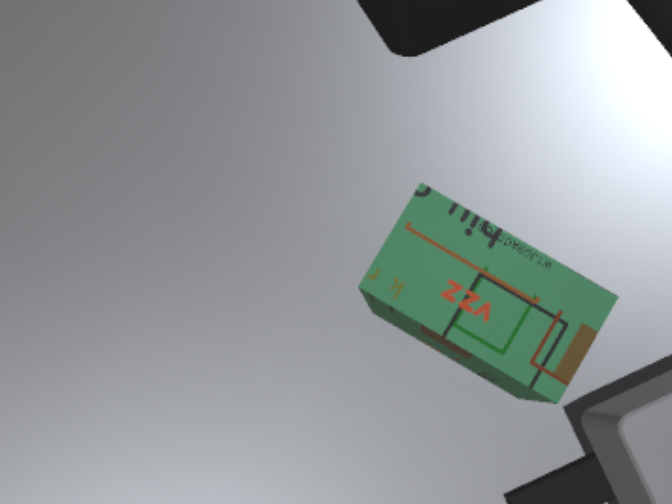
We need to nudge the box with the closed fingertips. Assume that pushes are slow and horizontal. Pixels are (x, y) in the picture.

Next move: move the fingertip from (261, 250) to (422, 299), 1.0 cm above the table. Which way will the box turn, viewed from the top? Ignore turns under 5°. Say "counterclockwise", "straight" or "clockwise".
straight

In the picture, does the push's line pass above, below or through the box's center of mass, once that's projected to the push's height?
Through it

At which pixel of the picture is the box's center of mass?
(476, 306)

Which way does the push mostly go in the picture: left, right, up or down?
right
